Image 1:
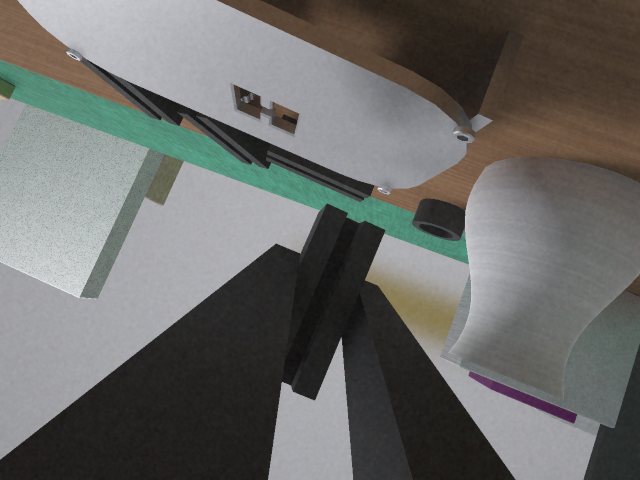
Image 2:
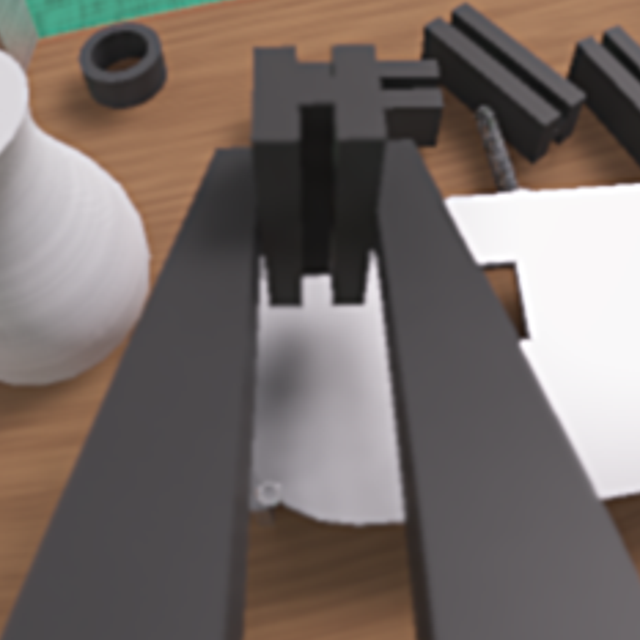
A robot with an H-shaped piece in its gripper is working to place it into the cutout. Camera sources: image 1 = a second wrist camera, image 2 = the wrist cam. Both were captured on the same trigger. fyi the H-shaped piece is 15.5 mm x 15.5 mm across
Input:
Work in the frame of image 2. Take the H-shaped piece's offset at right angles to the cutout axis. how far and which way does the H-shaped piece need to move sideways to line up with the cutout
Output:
29.6 mm right
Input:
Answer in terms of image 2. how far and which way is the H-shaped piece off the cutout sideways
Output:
29.6 mm left
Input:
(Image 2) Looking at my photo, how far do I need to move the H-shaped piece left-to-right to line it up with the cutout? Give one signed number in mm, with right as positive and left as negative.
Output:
+29.6 mm
